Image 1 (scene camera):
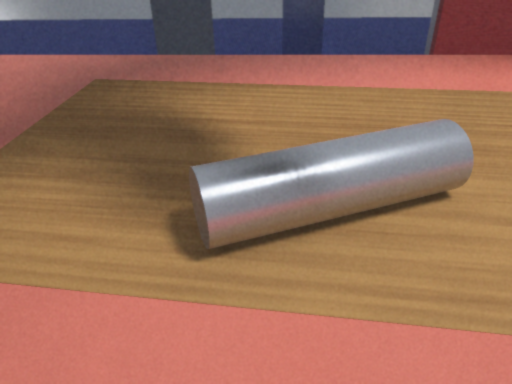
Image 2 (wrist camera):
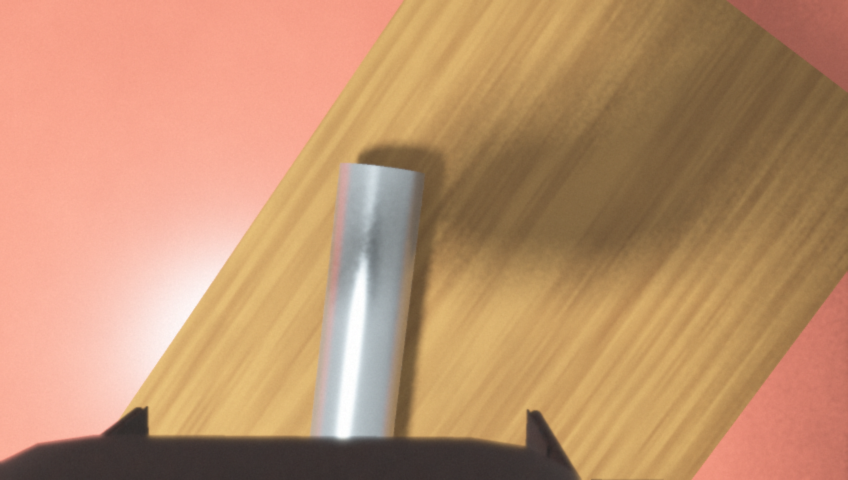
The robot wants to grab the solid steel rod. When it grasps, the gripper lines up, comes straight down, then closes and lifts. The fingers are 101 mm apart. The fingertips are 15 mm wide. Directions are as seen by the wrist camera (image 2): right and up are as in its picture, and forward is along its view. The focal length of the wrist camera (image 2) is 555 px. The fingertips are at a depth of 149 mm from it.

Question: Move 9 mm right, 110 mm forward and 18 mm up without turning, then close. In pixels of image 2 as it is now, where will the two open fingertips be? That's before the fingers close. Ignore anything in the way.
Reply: [285, 313] and [502, 316]

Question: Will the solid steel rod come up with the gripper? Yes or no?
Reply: Yes
